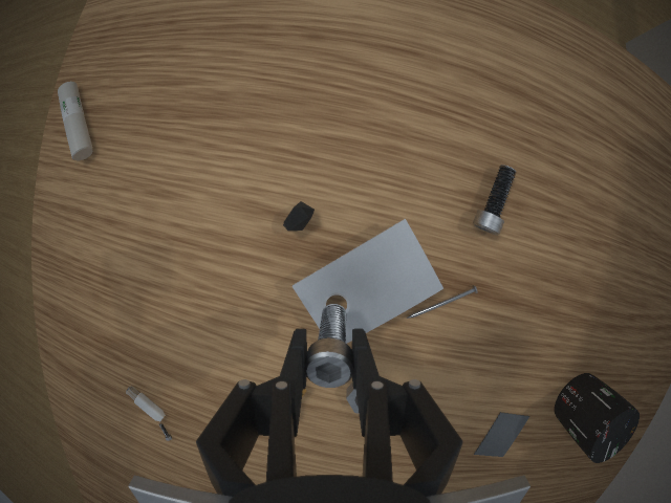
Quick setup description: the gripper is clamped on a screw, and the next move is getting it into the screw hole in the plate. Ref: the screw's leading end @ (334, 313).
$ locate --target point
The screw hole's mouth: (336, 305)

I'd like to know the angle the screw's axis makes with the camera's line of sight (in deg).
32°
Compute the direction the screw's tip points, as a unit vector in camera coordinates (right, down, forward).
[0.06, -0.36, 0.93]
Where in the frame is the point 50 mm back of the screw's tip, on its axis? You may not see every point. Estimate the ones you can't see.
(329, 364)
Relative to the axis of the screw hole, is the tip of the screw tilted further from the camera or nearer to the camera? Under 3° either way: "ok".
nearer
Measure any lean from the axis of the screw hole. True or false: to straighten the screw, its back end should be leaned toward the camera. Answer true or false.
true
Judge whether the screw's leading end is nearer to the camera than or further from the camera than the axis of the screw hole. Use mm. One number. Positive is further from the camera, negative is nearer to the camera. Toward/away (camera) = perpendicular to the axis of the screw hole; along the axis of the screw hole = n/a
-6.5
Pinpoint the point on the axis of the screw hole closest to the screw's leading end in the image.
(333, 323)
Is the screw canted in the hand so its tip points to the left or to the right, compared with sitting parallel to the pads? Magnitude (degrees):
right, 4°
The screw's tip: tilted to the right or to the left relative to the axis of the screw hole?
left
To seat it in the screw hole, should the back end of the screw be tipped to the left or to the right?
left
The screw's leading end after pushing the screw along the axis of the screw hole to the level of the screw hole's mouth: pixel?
(337, 297)
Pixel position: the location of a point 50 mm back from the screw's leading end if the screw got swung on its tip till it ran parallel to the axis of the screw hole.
(328, 346)
